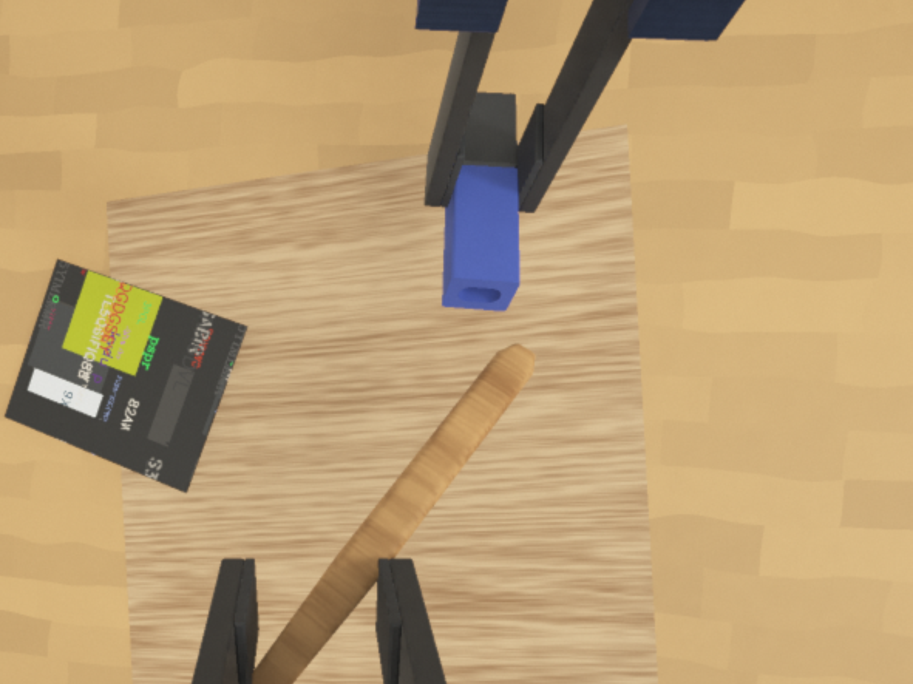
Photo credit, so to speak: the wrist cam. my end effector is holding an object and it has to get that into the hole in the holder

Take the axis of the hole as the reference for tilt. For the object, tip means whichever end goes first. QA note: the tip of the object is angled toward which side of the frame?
Right
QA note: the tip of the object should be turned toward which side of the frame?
Left
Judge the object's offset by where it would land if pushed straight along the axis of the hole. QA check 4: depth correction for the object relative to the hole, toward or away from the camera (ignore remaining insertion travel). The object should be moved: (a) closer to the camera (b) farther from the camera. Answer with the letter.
b
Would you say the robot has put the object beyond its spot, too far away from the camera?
No
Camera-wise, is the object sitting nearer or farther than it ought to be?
nearer
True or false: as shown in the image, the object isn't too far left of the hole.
True
